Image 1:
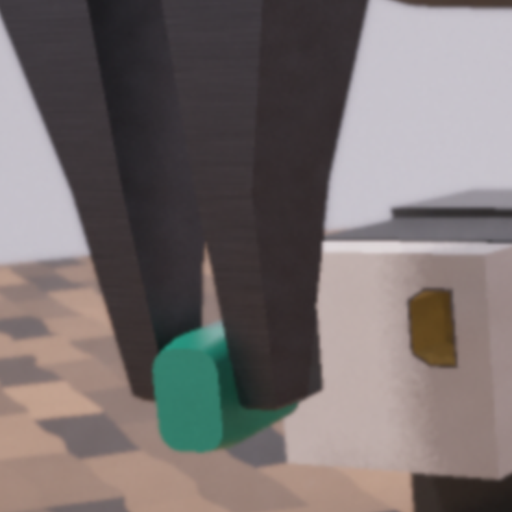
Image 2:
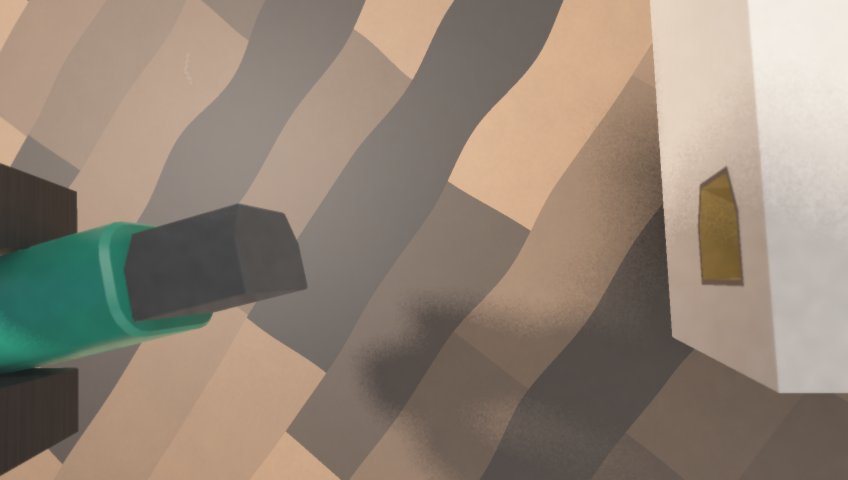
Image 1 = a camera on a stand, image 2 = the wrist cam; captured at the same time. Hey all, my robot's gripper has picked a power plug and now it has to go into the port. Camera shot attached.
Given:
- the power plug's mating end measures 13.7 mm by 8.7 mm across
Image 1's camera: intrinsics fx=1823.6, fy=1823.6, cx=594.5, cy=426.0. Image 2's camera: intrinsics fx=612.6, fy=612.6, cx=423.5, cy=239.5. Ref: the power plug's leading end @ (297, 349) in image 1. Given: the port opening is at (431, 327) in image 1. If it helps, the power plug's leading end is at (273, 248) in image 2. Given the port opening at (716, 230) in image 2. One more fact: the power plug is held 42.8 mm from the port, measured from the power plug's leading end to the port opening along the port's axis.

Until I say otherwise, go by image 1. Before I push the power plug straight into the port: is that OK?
Not yet. Swing the power plug's back end 3° toward the top of the picture and 11° to the far side, pivoting on its leading end. Shift the power plug 3.9 mm toward the bottom of the picture and 1.0 mm to the far side. Then push it straight in.
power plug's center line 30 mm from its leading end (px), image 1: (216, 387)
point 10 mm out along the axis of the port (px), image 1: (403, 337)
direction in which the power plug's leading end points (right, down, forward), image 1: [0.26, -0.23, 0.94]
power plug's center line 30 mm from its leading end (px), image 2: (32, 313)
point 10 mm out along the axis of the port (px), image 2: (604, 236)
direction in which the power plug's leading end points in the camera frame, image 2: [0.95, -0.24, -0.20]
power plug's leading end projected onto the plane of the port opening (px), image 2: (727, 224)
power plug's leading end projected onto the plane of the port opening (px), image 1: (429, 306)

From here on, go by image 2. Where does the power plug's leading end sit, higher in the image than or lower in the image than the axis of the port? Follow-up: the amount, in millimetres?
higher, 0.5 mm

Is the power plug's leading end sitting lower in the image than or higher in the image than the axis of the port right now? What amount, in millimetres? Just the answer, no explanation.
higher, 0.5 mm
